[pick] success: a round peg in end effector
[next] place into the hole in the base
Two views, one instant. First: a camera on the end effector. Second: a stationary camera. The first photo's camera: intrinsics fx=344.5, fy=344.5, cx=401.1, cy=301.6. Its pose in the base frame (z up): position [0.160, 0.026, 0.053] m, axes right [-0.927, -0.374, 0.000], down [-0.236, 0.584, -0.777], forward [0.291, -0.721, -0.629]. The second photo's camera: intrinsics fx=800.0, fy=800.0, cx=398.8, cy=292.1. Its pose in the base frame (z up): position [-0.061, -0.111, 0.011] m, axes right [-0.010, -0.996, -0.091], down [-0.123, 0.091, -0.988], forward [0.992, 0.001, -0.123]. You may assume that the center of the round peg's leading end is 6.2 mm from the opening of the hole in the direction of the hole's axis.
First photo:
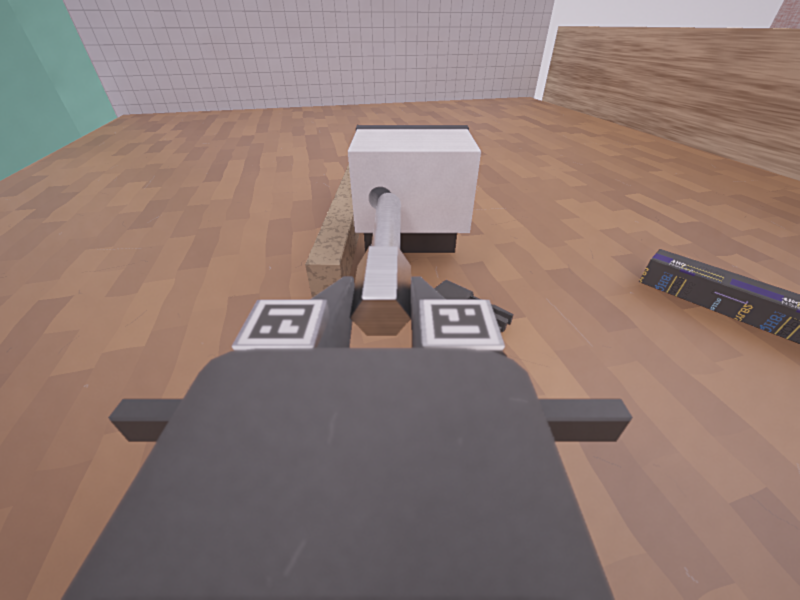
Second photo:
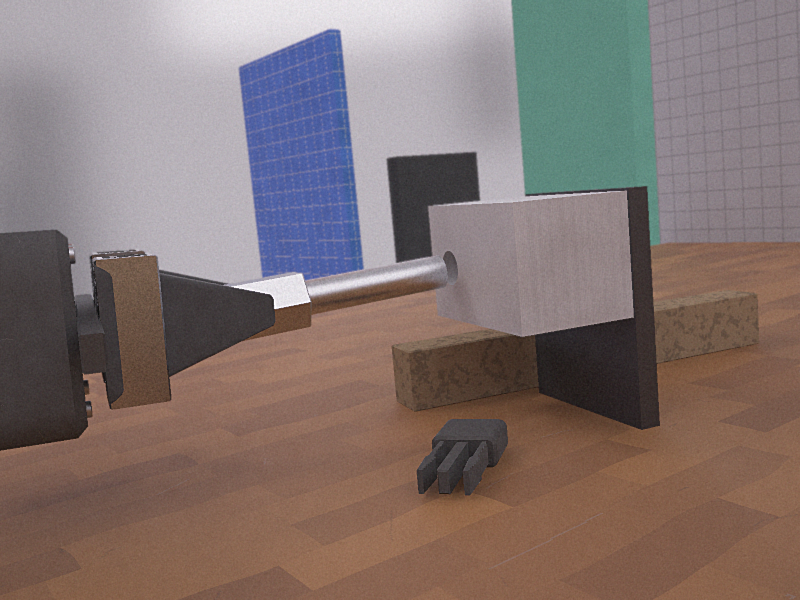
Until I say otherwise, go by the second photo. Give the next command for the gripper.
Swing the round peg's back end 3° toward the top of the picture, pivoting on its leading end. Shift the round peg 0.9 mm toward the top of the picture and 4.5 mm further from the camera. Then push it straight in.
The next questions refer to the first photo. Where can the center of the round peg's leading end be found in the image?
(388, 204)
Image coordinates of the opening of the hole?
(380, 198)
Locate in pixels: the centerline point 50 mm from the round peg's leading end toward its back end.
(384, 262)
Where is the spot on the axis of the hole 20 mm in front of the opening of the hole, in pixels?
(378, 215)
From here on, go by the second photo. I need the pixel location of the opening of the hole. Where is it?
(450, 267)
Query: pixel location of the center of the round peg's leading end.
(440, 271)
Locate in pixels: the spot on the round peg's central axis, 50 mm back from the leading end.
(308, 297)
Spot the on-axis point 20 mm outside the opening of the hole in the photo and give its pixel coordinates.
(400, 274)
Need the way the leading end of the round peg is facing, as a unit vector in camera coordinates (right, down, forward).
[0.92, -0.19, 0.36]
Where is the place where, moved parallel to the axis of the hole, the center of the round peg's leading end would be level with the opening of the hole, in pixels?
(455, 269)
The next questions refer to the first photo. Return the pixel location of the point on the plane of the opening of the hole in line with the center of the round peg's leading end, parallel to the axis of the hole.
(389, 199)
